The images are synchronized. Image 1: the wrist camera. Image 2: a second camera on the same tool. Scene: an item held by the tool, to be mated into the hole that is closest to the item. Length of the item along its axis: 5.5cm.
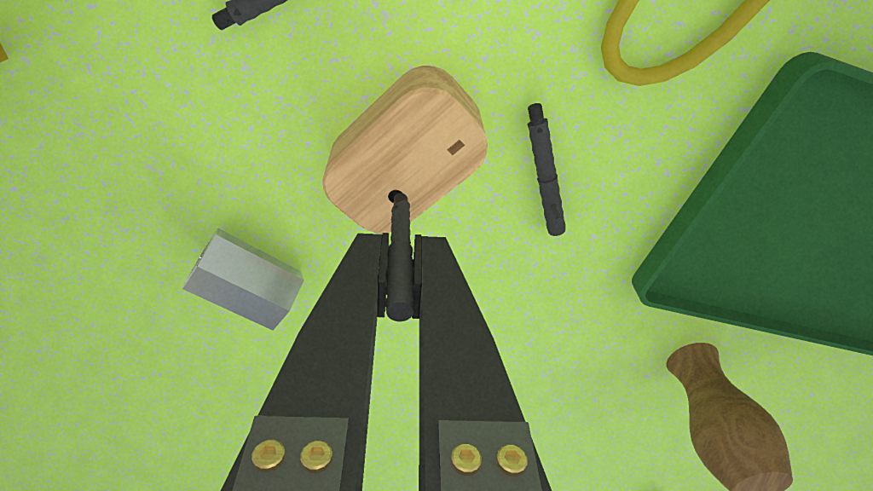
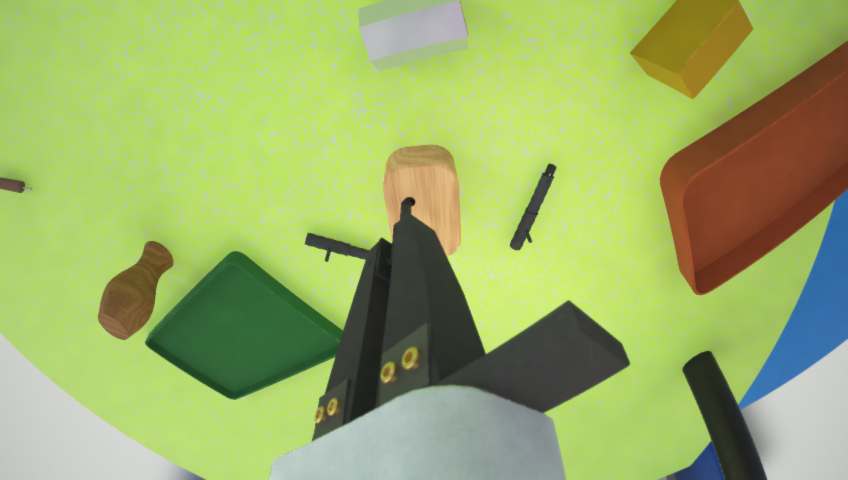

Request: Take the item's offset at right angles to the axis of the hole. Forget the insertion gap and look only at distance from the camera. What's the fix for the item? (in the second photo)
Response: Move it toward the camera.

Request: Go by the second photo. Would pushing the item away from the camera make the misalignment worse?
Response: Yes
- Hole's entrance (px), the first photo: [396, 196]
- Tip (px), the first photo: [400, 198]
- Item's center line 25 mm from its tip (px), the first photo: [400, 242]
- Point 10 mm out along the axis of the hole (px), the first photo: [394, 212]
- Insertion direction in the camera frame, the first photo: [-0.02, -0.61, 0.79]
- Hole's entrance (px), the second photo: [409, 201]
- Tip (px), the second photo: [406, 203]
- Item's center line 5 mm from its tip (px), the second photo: [405, 209]
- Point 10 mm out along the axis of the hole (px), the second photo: [409, 213]
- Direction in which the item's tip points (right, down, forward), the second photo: [0.00, -0.63, 0.78]
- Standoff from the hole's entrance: 0.2 mm
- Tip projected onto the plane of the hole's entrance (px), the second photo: [406, 203]
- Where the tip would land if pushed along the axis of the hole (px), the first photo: [400, 198]

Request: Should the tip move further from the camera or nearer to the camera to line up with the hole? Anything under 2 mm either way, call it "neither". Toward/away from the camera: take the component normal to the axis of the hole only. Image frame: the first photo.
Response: neither
